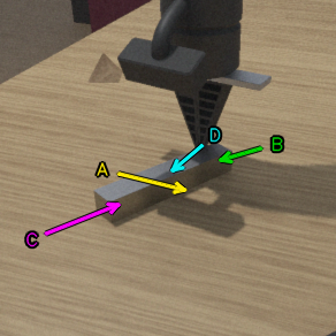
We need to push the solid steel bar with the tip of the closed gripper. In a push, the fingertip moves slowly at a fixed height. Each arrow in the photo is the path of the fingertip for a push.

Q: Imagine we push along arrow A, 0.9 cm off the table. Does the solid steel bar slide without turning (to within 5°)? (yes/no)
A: no
